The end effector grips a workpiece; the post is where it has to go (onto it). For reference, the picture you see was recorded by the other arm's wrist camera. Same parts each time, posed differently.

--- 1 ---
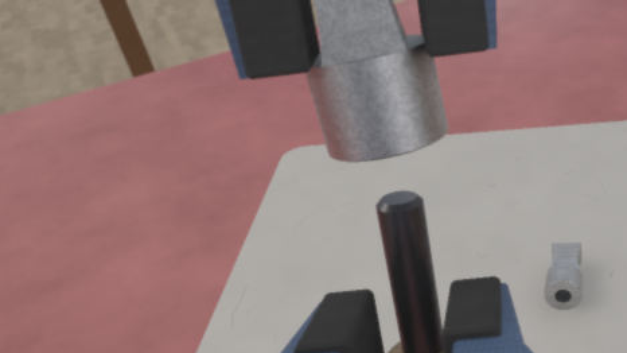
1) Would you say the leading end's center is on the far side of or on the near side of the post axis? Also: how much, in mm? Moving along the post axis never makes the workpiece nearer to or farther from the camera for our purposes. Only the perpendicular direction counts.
1 mm to the near side

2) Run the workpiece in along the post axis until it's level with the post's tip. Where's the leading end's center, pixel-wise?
(398,200)

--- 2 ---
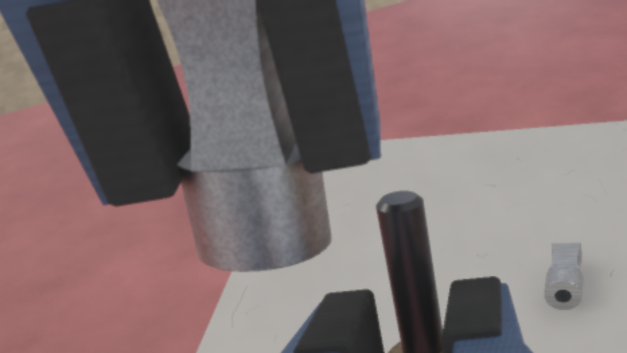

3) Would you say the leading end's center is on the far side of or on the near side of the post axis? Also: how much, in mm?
12 mm to the near side

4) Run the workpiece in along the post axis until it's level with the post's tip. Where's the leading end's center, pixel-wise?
(267,252)

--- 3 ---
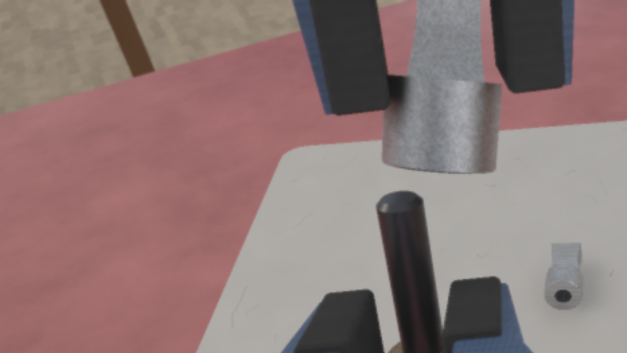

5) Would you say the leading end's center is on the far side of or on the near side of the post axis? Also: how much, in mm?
4 mm to the far side

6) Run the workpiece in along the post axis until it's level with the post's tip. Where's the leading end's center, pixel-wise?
(441,182)

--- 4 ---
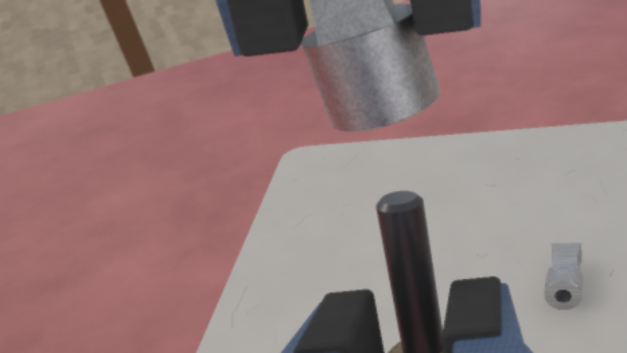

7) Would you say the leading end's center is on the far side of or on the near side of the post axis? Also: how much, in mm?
10 mm to the far side

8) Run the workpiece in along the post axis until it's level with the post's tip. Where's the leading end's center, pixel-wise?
(397,174)

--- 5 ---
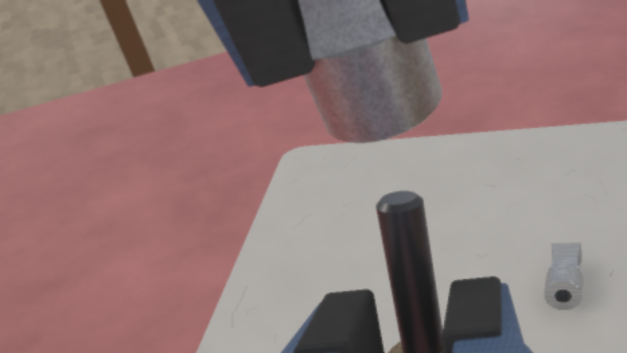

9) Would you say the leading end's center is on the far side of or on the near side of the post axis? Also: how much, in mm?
1 mm to the far side

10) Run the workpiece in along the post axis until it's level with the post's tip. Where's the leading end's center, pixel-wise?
(398,194)

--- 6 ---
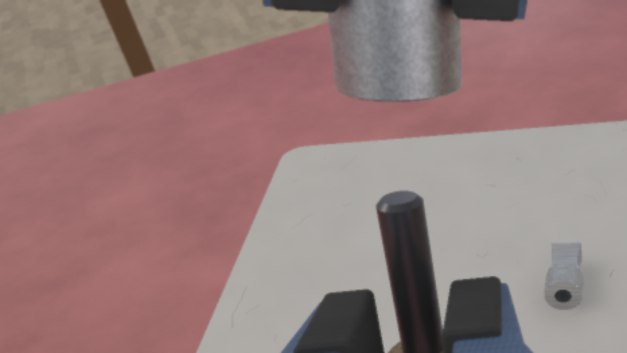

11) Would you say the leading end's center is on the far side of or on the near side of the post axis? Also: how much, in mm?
1 mm to the near side

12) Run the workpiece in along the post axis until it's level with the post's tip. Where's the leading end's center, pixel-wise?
(416,196)

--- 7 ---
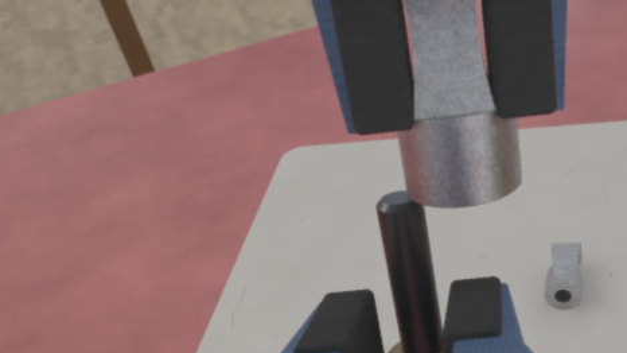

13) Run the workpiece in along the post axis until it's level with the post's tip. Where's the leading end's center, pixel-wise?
(465,189)

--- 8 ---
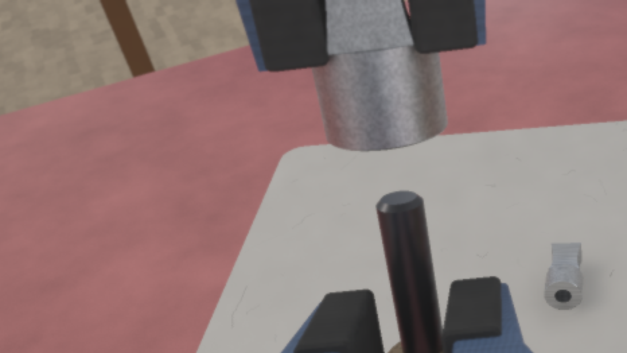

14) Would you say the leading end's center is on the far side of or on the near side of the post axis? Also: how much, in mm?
0 mm

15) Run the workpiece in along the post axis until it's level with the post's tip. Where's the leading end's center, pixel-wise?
(398,197)
